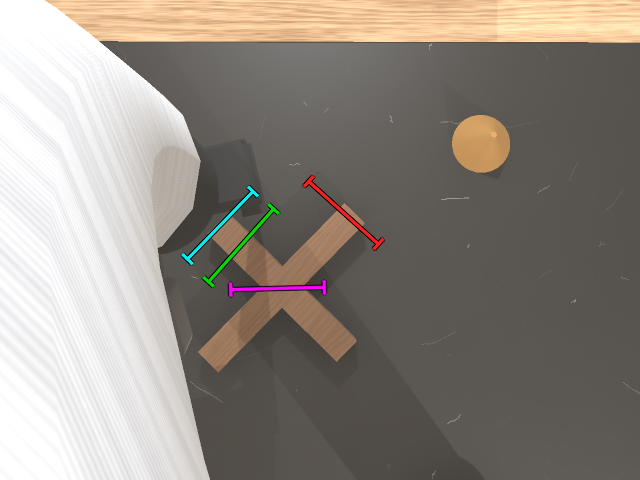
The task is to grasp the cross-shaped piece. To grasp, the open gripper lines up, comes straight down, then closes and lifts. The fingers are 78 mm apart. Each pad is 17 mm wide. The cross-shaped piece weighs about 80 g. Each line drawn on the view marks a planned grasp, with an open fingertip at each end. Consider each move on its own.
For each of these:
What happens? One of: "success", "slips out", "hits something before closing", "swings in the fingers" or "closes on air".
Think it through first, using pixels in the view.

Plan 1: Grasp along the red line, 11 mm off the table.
Open fingertips: [308, 181] and [378, 244]
Way in: clear.
The fingers overlap it by 8 mm from their tips.
Width at the pads: 22 mm
Once gripped, the pads press on it head-on.
Weight: about 80 g
Center of mass: [282, 286], 80 mm horizontally from the middle of where it's gripped
The pads can hold that.
Answer: success

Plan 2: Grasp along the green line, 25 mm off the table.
Open fingertips: [208, 281] and [273, 208]
Way in: clear.
Between the pads: nothing. They close 5 mm short of it.
Answer: closes on air
